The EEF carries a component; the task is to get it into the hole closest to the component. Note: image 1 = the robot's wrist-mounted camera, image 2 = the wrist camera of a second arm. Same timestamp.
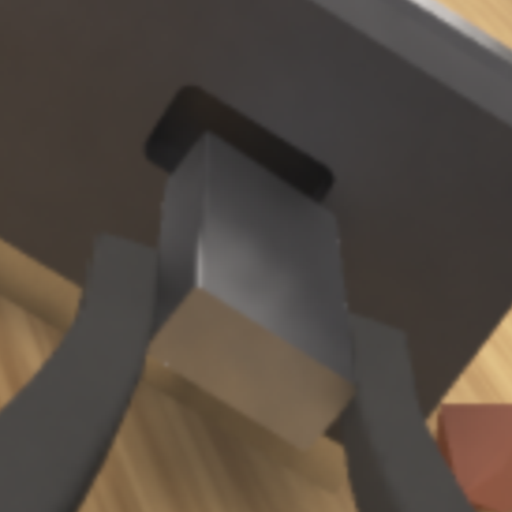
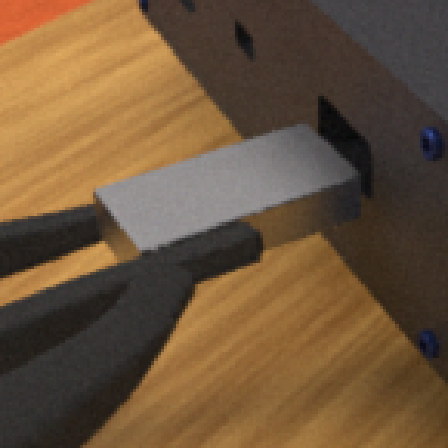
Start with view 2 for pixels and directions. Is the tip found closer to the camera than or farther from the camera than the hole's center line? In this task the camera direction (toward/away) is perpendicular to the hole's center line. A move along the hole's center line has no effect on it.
Closer

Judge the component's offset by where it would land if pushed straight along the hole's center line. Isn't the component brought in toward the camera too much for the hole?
Yes

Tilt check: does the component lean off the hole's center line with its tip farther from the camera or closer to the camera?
Farther

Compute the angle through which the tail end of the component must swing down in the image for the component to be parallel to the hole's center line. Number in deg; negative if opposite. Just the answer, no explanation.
-4

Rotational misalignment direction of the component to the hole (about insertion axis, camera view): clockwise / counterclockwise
clockwise

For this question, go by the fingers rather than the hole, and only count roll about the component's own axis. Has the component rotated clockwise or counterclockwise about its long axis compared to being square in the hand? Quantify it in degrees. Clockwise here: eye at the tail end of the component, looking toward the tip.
16° clockwise
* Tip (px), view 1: (251, 201)
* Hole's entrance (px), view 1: (238, 164)
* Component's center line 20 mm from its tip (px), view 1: (251, 269)
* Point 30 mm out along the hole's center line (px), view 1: (213, 247)
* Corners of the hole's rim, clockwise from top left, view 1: (185, 78), (340, 174), (289, 247), (137, 154)
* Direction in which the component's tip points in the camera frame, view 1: [0.00, -0.36, 0.93]
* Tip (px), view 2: (331, 169)
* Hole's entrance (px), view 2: (344, 145)
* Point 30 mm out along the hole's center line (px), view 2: (196, 182)
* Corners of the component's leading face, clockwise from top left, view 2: (303, 120), (362, 175), (361, 219), (303, 163)
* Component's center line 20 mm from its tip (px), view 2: (237, 200)
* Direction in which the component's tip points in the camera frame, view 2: [0.79, -0.32, 0.52]
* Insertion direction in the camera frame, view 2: [0.85, -0.25, 0.45]
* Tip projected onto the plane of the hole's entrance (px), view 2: (352, 163)
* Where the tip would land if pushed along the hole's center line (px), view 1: (254, 190)
